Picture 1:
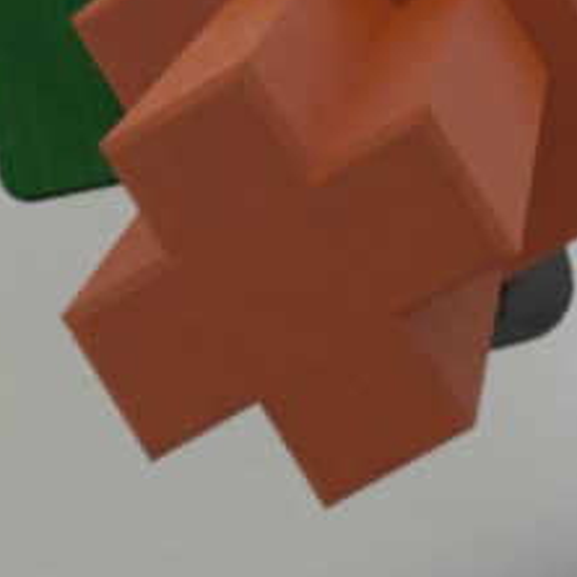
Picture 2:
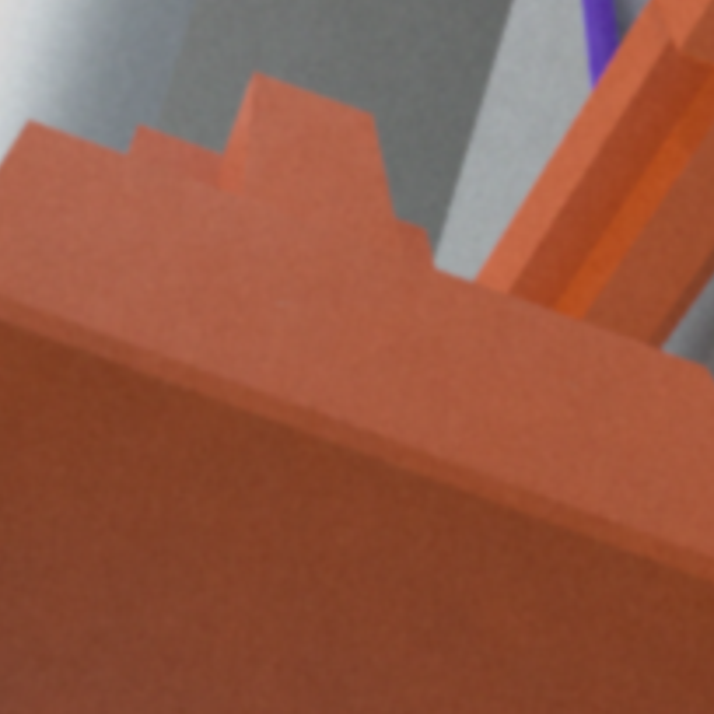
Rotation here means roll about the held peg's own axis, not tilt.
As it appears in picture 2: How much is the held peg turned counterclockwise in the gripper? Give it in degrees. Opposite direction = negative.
-17.1
